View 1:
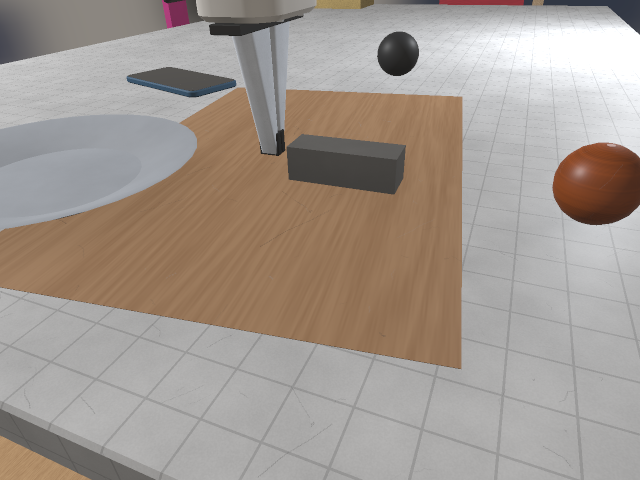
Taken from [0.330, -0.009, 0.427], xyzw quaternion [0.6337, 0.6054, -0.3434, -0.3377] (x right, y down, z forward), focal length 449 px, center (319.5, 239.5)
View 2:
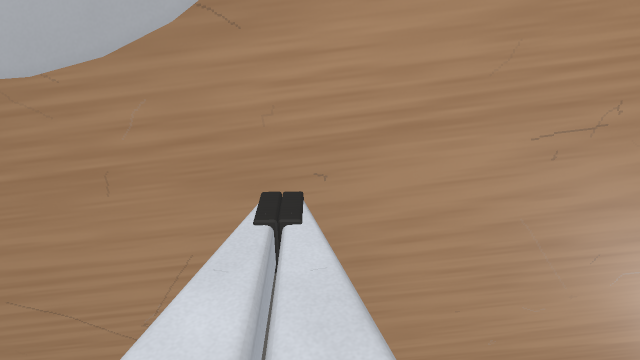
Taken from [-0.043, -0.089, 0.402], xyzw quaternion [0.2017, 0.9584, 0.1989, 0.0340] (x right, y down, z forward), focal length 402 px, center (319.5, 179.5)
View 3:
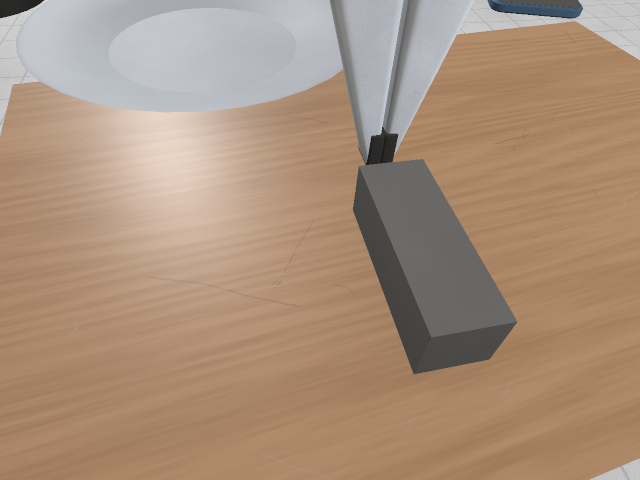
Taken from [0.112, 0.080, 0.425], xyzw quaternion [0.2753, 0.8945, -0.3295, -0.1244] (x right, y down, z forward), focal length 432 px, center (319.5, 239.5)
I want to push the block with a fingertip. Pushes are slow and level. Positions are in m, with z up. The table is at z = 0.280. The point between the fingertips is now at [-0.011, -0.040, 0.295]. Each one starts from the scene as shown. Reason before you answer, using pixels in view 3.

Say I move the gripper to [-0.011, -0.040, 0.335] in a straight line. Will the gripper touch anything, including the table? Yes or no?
Path of the gripper's tip: [374, 157] to [388, 78]
Height above the table: 0.015 m to 0.055 m
Nothing is in the way.
Answer: No

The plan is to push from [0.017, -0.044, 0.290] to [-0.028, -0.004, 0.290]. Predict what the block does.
Center of mass: [418, 254]
Path: [322, 178] to [450, 193]
Looking along the push, its line passes 0.042 m left of the center of mass.
Pushing on the left turns it clockwise.
Answer: It slides, and turns clockwise by about 40° (seen from above).

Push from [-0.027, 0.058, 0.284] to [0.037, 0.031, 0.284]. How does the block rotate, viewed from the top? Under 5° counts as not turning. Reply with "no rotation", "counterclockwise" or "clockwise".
Center of mass: [418, 254]
Path: [559, 294] to [394, 323]
Looking along the push, its line passes 0.023 m left of the center of mass.
Pushing on the left turns it clockwise.
Answer: clockwise
